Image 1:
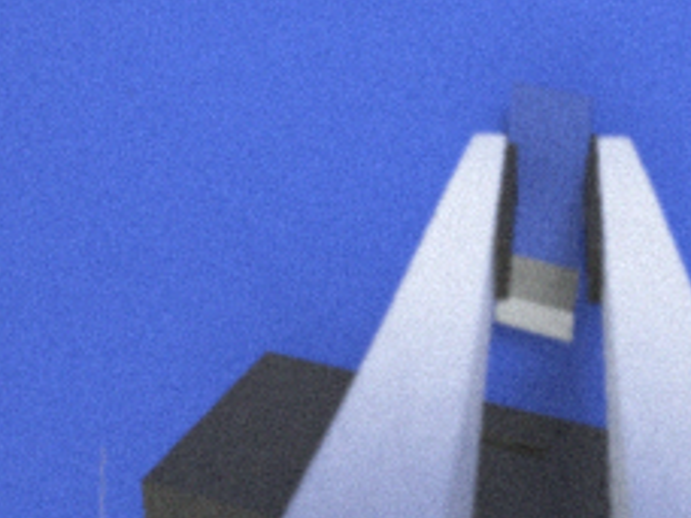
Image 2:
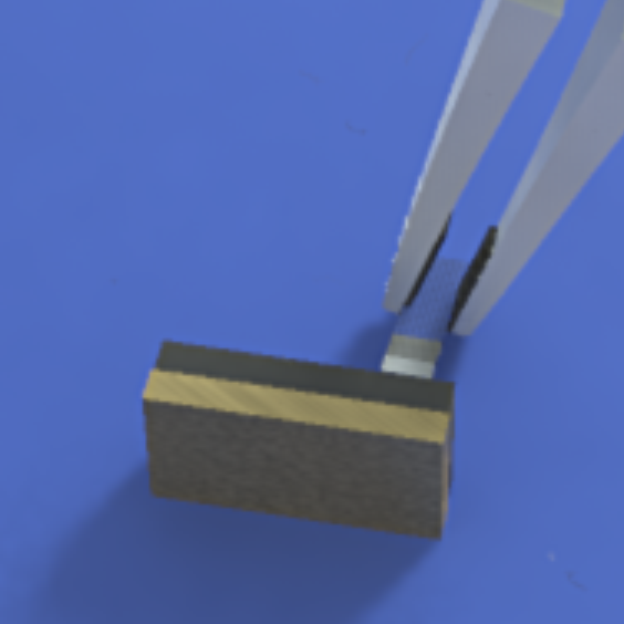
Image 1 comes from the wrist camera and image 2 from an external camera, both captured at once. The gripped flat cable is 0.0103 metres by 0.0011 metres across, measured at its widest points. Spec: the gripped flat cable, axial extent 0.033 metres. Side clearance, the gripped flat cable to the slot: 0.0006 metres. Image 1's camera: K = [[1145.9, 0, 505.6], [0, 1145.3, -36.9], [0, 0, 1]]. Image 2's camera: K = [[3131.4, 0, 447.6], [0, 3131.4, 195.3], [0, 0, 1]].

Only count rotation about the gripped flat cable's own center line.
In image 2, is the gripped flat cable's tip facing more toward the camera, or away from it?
Toward
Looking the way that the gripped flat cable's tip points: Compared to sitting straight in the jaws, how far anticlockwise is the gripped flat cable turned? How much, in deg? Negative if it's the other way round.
-19
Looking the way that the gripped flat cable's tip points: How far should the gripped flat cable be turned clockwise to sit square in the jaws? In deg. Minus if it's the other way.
-19
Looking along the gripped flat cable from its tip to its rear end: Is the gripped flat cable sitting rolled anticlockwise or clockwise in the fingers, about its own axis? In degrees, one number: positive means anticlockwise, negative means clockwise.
+19
